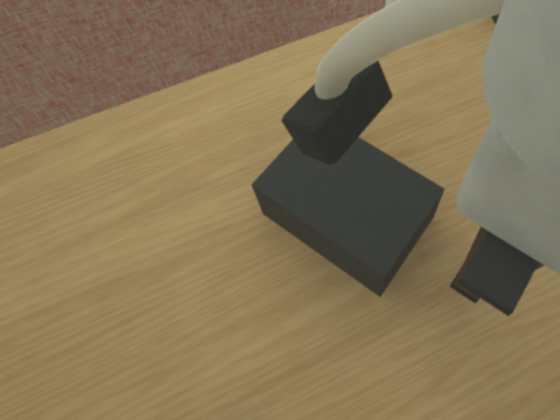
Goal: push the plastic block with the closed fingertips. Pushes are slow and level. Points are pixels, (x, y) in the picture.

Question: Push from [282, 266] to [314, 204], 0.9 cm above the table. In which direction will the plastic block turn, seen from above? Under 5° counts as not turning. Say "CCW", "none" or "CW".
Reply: CW
